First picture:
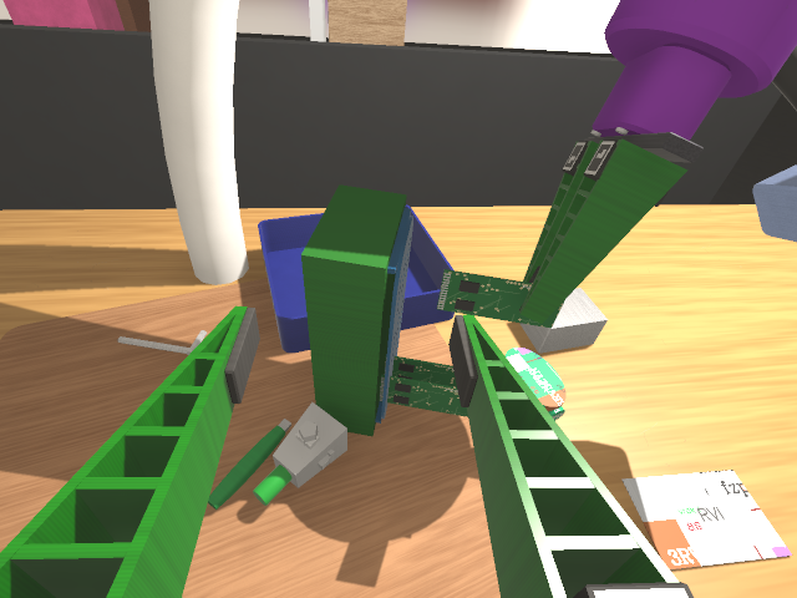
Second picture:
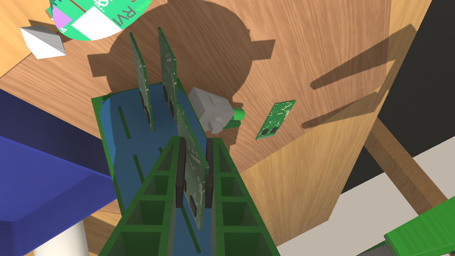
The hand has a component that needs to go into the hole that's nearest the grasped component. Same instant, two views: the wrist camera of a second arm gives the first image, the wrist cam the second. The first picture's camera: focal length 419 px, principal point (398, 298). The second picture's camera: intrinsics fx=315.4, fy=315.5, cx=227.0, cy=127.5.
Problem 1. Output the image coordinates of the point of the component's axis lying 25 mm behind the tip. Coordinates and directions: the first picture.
(484, 297)

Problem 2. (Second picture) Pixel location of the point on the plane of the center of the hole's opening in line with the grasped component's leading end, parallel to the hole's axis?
(190, 219)

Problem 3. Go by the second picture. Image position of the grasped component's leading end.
(190, 205)

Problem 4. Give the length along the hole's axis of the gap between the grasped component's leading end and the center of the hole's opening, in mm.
21.8

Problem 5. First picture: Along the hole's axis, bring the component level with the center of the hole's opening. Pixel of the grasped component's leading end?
(402, 283)

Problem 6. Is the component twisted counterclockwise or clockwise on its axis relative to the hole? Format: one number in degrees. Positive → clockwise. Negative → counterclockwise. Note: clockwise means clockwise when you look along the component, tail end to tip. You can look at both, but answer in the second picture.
0

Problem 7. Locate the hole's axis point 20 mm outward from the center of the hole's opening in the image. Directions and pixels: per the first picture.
(438, 281)

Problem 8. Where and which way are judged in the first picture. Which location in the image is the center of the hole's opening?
(403, 275)

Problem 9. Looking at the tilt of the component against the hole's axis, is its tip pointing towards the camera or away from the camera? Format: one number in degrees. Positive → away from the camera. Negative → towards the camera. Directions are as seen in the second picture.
0

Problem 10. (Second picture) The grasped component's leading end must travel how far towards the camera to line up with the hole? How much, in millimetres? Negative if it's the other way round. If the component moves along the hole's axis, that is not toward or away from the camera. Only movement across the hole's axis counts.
4.9

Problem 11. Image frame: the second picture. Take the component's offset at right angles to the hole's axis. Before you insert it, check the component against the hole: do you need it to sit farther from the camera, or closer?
Closer

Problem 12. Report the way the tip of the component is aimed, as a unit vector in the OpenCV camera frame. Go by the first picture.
[-0.98, -0.16, 0.06]

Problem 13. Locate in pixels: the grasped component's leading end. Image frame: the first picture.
(440, 290)

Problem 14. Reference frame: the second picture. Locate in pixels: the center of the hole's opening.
(190, 227)

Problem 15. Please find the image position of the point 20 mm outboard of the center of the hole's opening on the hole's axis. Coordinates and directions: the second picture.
(190, 215)

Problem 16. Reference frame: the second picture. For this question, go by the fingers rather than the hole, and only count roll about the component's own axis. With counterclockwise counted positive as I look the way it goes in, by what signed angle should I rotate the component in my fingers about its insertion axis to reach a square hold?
-23°

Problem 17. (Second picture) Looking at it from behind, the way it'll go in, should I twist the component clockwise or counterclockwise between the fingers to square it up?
clockwise

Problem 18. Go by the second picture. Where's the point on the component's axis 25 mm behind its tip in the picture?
(190, 184)

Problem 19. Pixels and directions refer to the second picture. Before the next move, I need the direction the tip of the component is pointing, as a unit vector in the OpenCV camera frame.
[-0.10, 0.58, 0.81]
